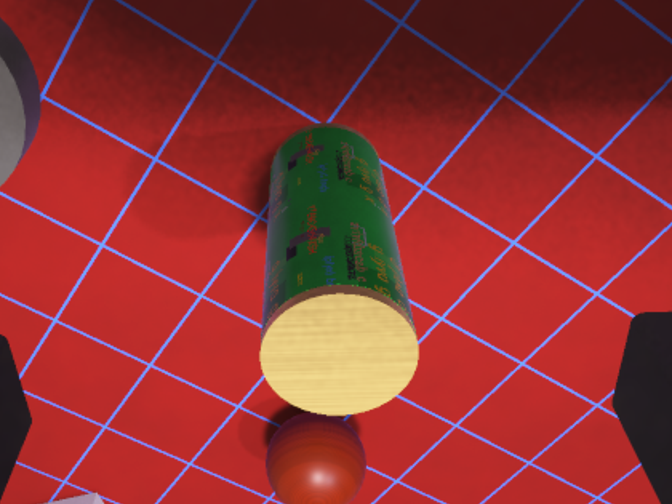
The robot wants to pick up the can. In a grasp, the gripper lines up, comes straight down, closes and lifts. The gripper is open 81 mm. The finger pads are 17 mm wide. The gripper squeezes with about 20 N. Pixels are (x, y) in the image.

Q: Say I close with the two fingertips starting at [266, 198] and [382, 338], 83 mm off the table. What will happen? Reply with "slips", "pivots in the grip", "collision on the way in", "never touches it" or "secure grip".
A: secure grip
